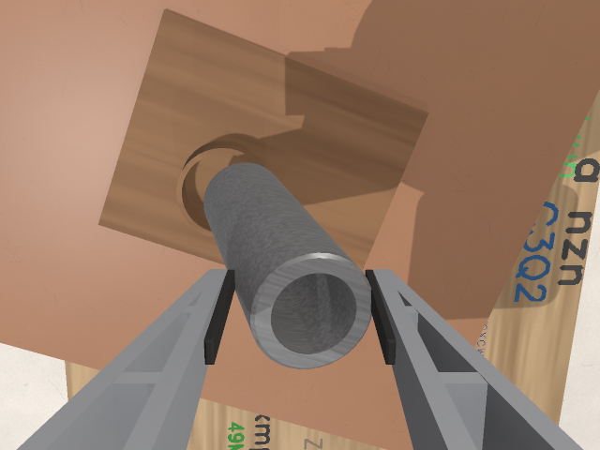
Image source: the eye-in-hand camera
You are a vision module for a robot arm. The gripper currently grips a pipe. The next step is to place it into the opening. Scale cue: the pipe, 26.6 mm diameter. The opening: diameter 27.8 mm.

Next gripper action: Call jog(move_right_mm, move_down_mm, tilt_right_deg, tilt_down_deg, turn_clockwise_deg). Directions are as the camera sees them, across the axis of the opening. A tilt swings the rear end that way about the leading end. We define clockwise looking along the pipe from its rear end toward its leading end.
jog(-7.0, -0.8, -9, -2, 0)
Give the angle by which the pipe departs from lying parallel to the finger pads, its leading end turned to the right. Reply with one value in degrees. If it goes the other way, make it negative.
-14.8
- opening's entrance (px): (223, 194)
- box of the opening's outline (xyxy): [181, 153, 264, 233]
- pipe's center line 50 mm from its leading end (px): (278, 256)
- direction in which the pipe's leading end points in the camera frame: [-0.26, -0.31, 0.92]
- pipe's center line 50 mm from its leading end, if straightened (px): (245, 251)
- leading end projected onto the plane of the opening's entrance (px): (244, 195)
